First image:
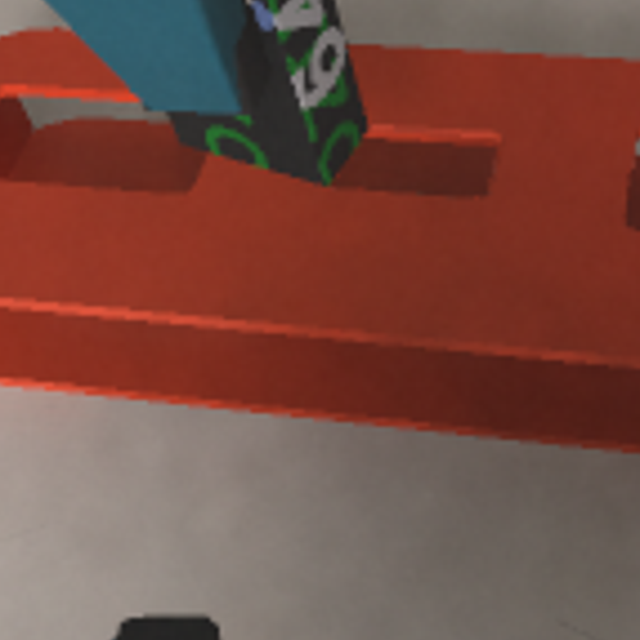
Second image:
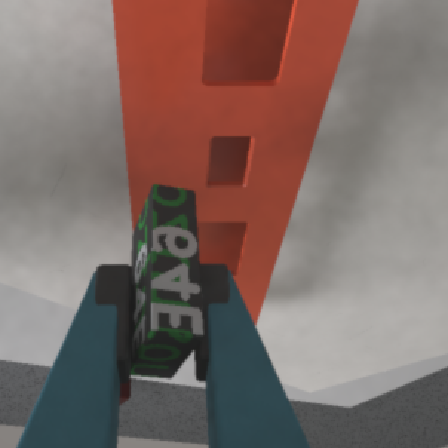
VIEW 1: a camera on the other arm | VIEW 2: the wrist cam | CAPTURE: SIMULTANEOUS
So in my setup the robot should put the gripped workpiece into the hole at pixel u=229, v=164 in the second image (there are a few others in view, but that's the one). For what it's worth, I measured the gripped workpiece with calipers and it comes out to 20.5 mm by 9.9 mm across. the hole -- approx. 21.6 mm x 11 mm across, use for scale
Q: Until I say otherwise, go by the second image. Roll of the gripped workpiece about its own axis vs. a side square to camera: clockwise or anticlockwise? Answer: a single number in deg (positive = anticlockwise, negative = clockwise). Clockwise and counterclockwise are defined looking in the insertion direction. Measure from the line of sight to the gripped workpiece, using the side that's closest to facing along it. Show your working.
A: Across its tip, its midline runs from [144, 209] to [180, 215]
Square to the camera, that would run from [143, 212] to [181, 212]
So it's rolled about 16° clockwise
=> -16

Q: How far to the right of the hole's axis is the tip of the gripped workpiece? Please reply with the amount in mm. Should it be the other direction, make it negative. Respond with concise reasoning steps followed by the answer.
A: Tip at [162, 212], hole at [229, 164]
Gap along the axis ≈ 22.8 mm
Pushed straight in, it lands at [162, 141]
Its miss has a component of 64.7 px to the left
Scale that way ≈ 3.62 px/mm
Offset = 64.7 / 3.62 = 17.9 mm
=> -17.9

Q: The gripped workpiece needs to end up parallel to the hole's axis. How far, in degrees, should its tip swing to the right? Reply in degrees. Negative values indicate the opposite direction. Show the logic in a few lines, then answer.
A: Tip at [162, 212]
30 mm back along its center line: [162, 341]
If it were straight, that would be at [161, 343]
The difference has a component of 1.8 px to the right
At about 5.19 px/mm, that's 1.8 / 5.19 = 0.3 mm
Its back end leans asin(0.3 / 30) = 1° that way, so its tip points to the left
=> 1

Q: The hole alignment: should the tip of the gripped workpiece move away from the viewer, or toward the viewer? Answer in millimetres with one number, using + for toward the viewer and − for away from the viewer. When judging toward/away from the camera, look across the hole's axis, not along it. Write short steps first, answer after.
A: The second image: tip at [162, 212], hole at [229, 164]
The first image: tip at [274, 138], hole at [414, 159]
Let g be the gap along the axis, d the offset away from the second image's camera, and s the offset to the right in the second image
s ≈ -17.9 mm
In the second image it looks 9.6 mm out along the axis: 0.77 g + 0.63 d + 0.05 s = 9.6
In the first image it looks -15.4 mm across the axis (right is positive): 0.96 d + 0.27 s = -15.4
Solving: g = 22.6 mm, d = -11.0 mm
=> -11.0

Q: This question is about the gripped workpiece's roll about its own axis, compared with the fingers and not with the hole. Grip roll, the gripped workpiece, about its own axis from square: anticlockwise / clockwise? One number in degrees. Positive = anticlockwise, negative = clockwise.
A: -16

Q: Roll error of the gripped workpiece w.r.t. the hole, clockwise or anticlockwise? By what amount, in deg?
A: Clockwise, 16°

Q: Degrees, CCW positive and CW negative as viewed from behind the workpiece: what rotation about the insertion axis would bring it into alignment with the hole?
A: 16°

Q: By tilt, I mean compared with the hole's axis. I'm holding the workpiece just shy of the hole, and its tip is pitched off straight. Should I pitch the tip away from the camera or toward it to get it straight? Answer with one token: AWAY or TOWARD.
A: TOWARD

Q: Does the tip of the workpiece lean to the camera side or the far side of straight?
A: It leans to the far side, by 2°.

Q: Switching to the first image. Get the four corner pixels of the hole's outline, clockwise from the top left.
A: [347, 125], [499, 136], [485, 195], [327, 184]

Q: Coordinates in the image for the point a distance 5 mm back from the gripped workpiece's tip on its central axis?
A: [264, 107]

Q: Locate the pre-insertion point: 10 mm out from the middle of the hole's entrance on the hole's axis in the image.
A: [404, 107]

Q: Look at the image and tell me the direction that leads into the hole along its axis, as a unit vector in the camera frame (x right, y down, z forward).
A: [0.09, 0.65, 0.76]

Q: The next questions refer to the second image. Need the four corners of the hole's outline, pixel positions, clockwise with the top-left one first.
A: [212, 138], [253, 138], [244, 187], [207, 187]

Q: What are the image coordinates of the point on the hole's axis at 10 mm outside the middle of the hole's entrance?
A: [232, 192]

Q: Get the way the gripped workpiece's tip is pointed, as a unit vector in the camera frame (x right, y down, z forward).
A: [-0.02, -0.68, 0.73]

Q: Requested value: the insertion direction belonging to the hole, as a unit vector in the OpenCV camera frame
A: [-0.01, -0.71, 0.71]

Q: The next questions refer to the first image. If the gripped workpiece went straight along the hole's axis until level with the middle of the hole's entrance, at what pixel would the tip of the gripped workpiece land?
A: [311, 260]
